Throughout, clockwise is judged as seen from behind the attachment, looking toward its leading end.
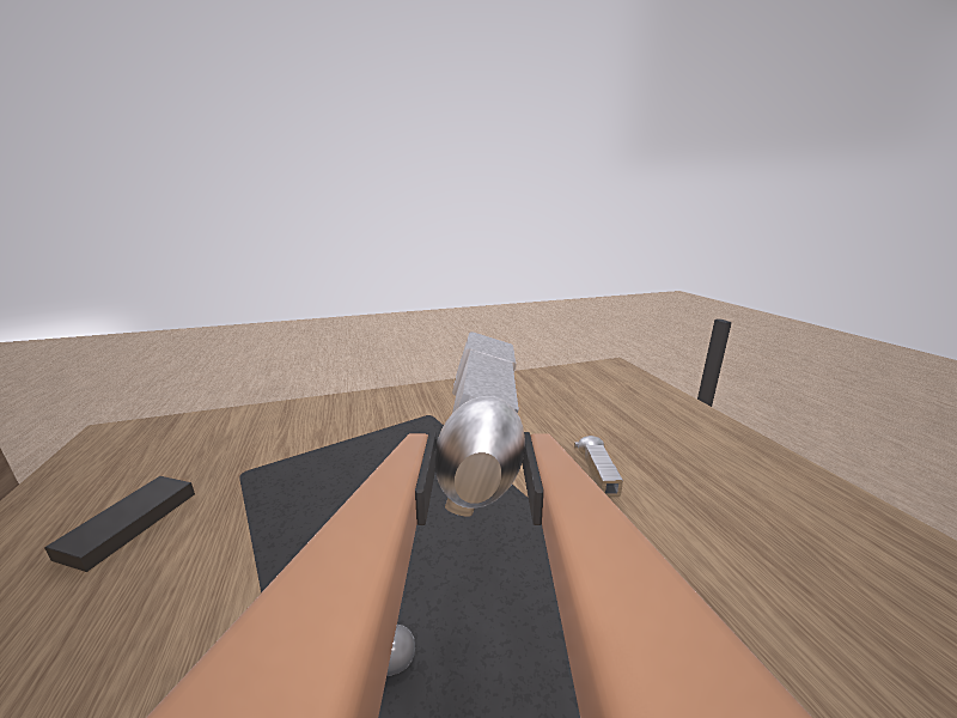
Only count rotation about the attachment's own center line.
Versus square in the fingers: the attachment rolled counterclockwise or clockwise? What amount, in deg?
18° clockwise
